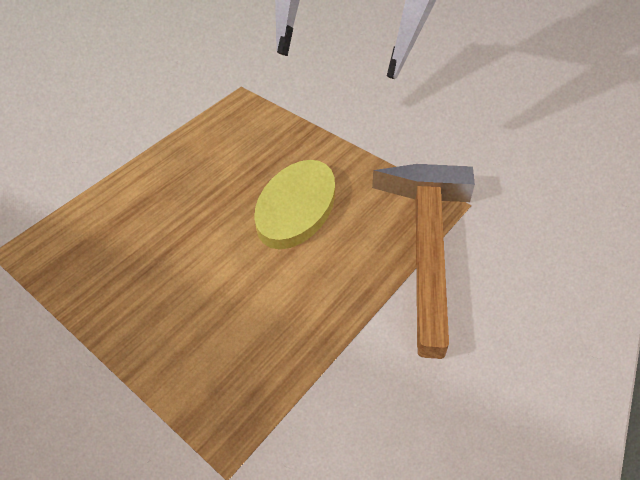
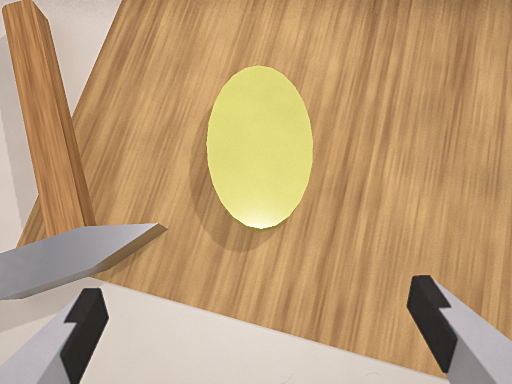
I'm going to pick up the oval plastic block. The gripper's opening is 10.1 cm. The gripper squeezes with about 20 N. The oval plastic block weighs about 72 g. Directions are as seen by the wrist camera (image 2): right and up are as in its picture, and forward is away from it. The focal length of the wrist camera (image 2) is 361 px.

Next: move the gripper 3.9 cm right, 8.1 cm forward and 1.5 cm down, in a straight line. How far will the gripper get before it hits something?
All the way

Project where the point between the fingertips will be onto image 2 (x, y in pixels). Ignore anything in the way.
[327, 281]

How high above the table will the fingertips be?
2.0 cm

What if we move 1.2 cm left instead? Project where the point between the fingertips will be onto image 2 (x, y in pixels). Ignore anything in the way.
[223, 297]

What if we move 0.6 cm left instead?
[238, 297]

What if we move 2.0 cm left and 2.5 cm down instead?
[196, 373]
